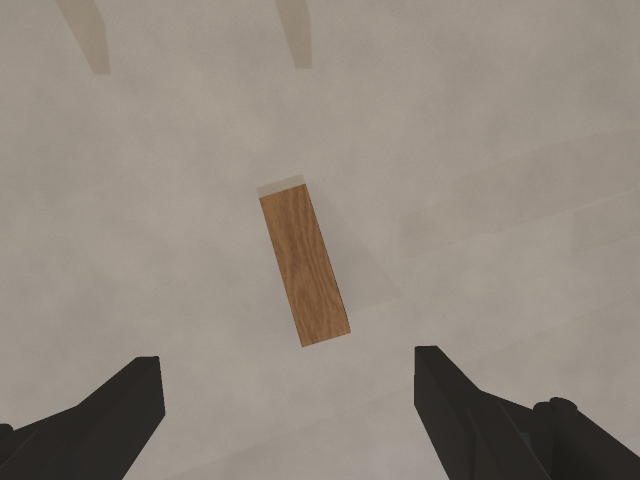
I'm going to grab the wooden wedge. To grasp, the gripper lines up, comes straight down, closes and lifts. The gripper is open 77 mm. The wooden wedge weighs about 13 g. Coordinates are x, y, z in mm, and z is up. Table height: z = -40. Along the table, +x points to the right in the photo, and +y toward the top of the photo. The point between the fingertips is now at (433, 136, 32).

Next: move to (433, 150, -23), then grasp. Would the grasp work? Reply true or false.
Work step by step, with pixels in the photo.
Open fingertips: (216, 288) and (381, 282)
Their height above the table: 17 mm
Way in: clear.
The fingers overlap it by 2 mm from their tips.
They meet a corner or a slope.
That's too steep for friction to hold.
Answer: false

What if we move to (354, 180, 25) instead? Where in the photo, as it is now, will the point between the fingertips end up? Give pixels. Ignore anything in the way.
(30, 237)
